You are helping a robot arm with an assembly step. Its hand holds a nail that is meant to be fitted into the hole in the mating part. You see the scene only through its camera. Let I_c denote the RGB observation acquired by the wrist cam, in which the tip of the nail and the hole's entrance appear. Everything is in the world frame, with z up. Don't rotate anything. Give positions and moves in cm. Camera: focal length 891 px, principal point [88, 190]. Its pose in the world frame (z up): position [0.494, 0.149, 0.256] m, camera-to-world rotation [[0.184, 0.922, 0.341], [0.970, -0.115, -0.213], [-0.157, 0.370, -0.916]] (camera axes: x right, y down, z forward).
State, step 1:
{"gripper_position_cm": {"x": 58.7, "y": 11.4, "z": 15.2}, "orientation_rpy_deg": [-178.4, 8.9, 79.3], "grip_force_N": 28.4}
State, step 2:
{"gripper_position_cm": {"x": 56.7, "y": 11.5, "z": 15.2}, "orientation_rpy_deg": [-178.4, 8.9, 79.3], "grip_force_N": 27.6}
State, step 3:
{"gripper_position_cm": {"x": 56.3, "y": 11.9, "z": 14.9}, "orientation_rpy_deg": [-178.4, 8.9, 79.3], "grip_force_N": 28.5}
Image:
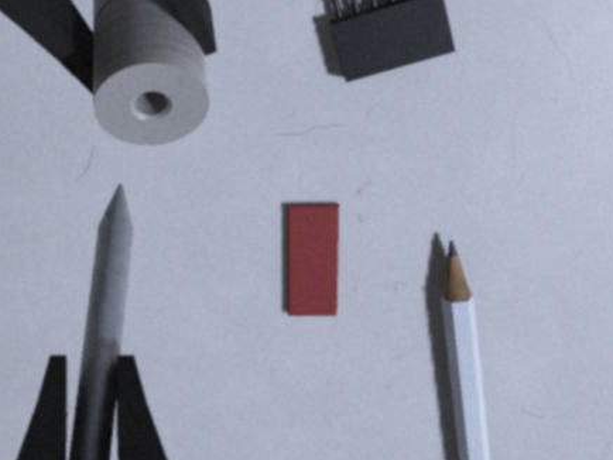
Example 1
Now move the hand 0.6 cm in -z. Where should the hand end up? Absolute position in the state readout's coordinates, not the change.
{"x": 56.3, "y": 11.9, "z": 14.3}
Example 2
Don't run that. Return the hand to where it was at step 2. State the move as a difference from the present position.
{"x": 0.4, "y": -0.4, "z": 0.3}
